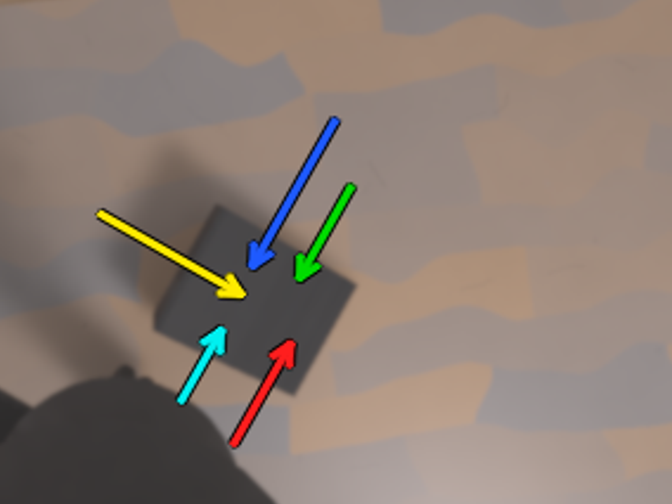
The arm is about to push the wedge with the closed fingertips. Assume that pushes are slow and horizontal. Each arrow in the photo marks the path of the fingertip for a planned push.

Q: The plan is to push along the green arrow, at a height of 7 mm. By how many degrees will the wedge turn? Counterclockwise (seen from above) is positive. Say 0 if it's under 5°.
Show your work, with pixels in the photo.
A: The push goes from (350, 187) to (299, 278).
In the photo, it goes mostly down.
The center of mass is at (237, 292).
The push's line passes right of the center of mass.
Pushing down, right of the center of mass, turns it clockwise.
Answer: -19
